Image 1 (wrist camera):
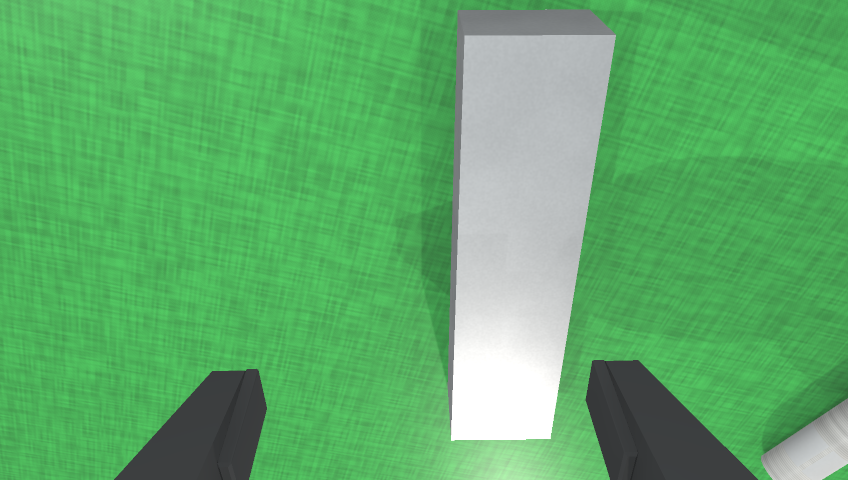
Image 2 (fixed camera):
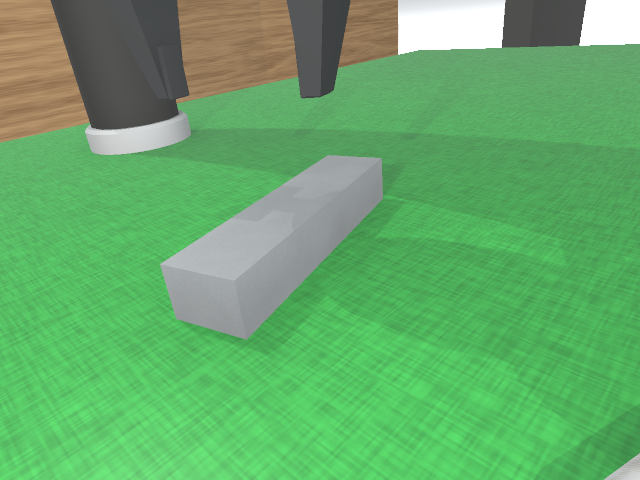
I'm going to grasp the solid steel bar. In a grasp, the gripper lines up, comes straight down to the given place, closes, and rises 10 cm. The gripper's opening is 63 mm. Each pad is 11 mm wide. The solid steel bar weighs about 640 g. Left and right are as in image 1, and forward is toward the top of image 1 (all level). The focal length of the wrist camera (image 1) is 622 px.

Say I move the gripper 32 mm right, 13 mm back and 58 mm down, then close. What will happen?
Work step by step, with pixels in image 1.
Open fingertips: (424, 267) and (645, 261)
Their height above the table: 4 mm
Way in: clear.
The fingers overlap it by 18 mm from their tips.
Width at the pads: 30 mm
Once gripped, the pads press on it head-on.
Weight: about 640 g
Center of mass: (510, 255), 8 mm horizontally from the middle of where it's gripped
The pads can hold that.
Answer: It's held firmly, and lifts cleanly.

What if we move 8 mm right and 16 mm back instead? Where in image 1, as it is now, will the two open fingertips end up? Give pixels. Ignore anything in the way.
(313, 443) and (615, 435)

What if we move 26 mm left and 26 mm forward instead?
(88, 281) and (457, 271)

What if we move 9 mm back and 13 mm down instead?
(281, 373) and (568, 366)

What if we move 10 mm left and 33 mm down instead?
(247, 286) and (512, 279)

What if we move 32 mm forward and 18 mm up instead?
(207, 321) and (649, 310)

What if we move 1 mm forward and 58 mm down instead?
(305, 226) and (538, 220)
